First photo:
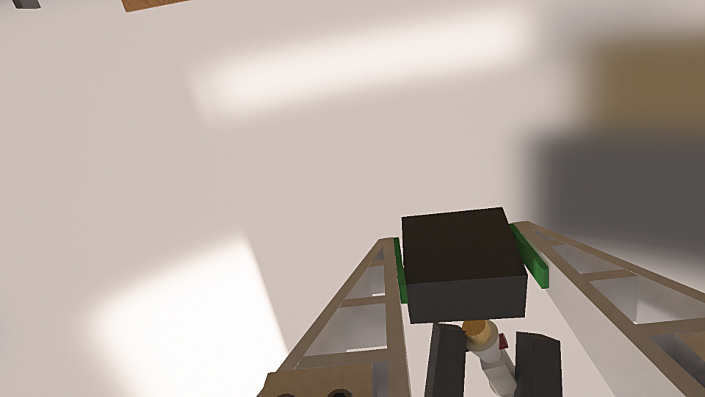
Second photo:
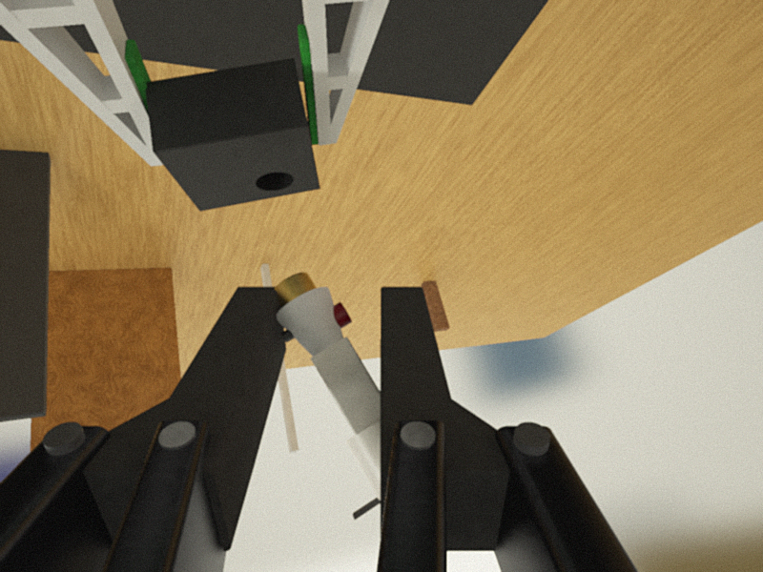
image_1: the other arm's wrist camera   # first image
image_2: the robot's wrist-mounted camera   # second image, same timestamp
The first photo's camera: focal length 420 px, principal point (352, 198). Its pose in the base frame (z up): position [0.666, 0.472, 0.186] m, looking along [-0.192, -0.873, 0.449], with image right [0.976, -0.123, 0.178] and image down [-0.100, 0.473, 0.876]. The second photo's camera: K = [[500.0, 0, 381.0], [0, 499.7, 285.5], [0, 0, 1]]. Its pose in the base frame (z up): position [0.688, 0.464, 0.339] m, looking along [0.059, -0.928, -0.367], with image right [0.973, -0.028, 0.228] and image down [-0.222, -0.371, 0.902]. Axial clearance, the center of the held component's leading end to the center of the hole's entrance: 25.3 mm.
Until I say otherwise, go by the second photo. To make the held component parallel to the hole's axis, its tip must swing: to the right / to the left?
Right

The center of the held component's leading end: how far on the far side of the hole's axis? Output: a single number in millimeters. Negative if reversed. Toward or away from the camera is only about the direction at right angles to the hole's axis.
-1.5

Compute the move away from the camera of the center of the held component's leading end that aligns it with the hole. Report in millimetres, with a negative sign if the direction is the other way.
1.5
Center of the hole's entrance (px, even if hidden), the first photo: (473, 267)
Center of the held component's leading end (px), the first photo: (473, 325)
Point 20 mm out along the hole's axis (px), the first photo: (474, 311)
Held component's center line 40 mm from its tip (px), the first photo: (510, 387)
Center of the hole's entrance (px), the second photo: (274, 181)
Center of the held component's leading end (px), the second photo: (290, 282)
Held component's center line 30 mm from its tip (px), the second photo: (361, 403)
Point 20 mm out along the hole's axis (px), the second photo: (289, 261)
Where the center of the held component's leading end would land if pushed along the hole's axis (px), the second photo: (271, 179)
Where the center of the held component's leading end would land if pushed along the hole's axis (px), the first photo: (472, 271)

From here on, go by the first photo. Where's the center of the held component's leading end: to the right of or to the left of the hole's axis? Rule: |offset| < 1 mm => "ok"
ok
